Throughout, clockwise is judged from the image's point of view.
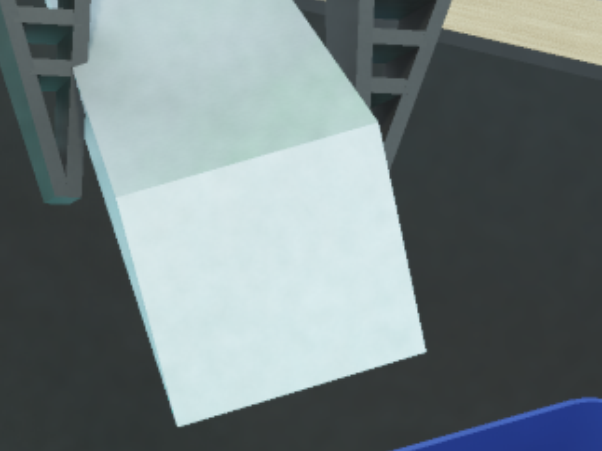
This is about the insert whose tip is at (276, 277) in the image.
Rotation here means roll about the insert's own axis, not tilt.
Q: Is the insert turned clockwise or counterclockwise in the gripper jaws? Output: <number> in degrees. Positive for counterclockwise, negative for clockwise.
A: 20.0

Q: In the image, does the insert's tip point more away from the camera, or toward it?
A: toward

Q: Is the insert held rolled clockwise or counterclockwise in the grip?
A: counterclockwise
